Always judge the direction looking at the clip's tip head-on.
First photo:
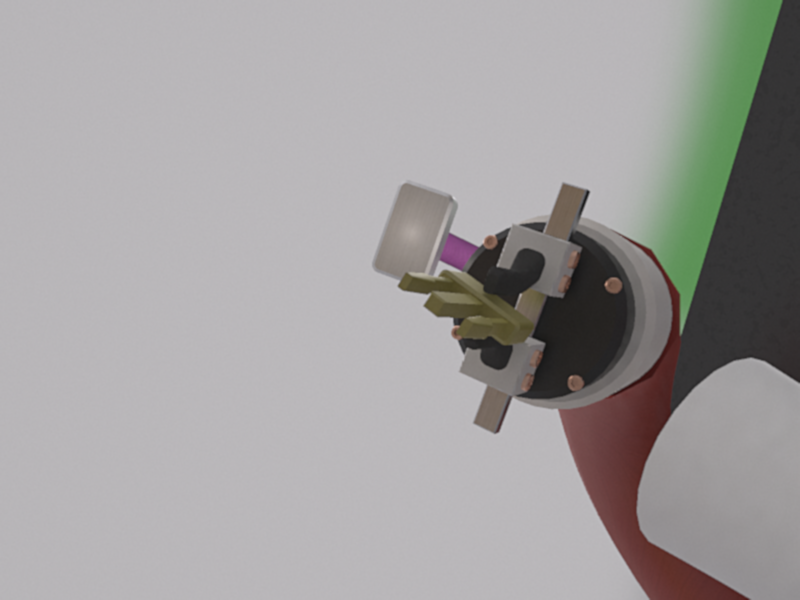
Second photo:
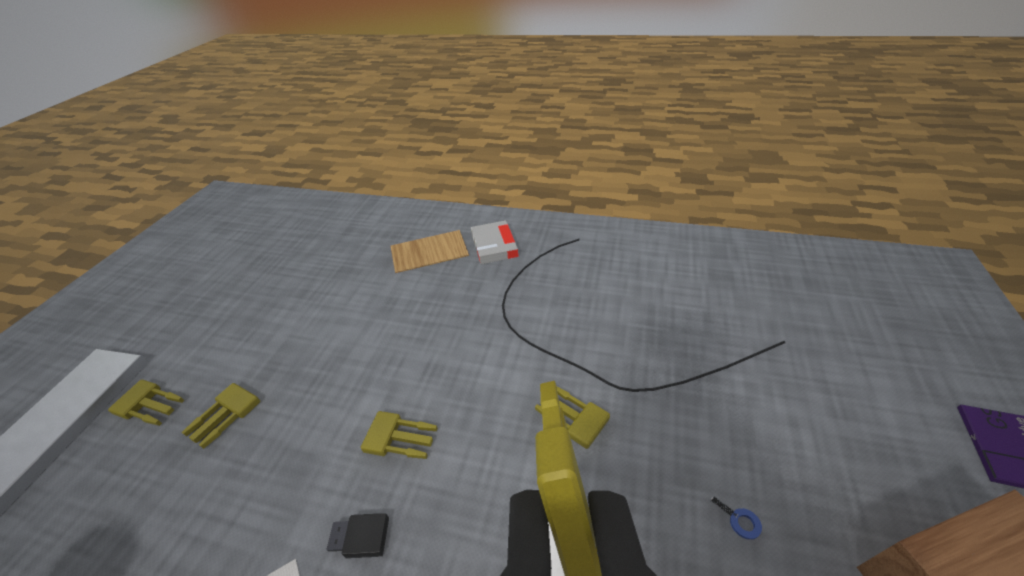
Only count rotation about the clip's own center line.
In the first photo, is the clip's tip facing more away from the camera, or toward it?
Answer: Toward
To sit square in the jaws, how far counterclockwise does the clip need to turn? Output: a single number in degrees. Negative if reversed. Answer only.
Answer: 15
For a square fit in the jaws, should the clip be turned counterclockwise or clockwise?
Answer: Counterclockwise
